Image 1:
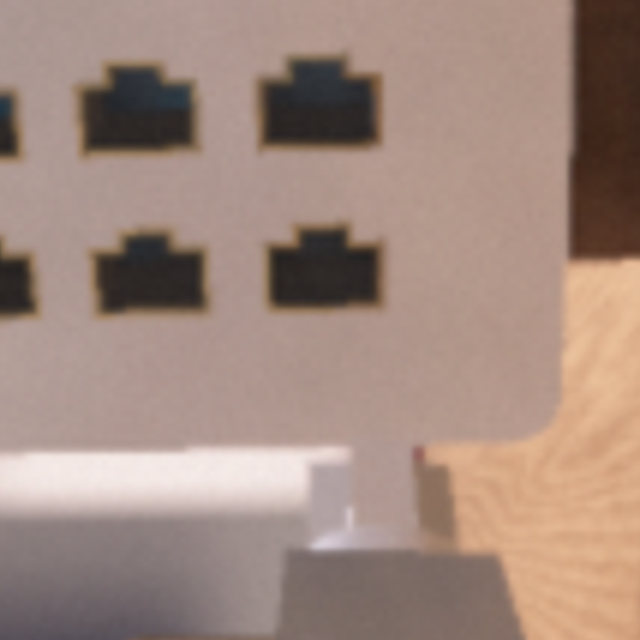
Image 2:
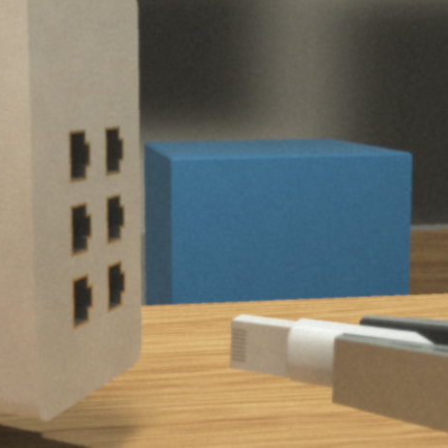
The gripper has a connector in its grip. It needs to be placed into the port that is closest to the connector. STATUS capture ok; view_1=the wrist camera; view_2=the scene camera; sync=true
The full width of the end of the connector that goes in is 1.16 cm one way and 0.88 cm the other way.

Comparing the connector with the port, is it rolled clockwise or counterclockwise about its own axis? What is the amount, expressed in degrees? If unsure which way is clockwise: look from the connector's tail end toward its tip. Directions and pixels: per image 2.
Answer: 3° clockwise

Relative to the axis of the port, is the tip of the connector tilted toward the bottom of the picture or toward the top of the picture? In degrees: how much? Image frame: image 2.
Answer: 1° up

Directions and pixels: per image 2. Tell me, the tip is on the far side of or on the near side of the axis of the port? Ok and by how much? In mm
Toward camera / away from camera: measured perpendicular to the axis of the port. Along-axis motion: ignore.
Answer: 0 mm

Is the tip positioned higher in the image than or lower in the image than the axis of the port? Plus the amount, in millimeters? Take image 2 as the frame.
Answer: 5 mm lower
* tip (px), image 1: (377, 494)
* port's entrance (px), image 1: (324, 277)
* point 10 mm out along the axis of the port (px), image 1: (323, 314)
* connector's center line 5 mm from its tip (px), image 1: (379, 527)
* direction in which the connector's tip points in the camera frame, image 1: [-0.01, -0.45, 0.89]
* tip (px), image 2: (235, 340)
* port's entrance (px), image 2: (80, 301)
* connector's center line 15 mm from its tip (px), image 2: (295, 349)
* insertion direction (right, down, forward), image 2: [-0.90, -0.04, 0.44]
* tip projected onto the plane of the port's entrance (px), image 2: (77, 320)
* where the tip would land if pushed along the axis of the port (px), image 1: (368, 289)
